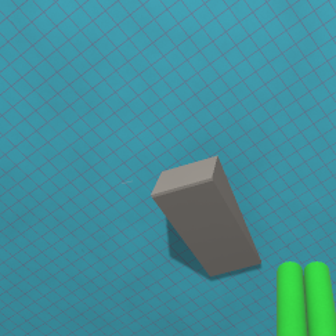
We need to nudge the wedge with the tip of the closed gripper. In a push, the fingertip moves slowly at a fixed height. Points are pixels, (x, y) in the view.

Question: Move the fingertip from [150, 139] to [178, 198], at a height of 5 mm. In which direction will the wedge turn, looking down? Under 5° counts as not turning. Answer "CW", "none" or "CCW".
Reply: CCW
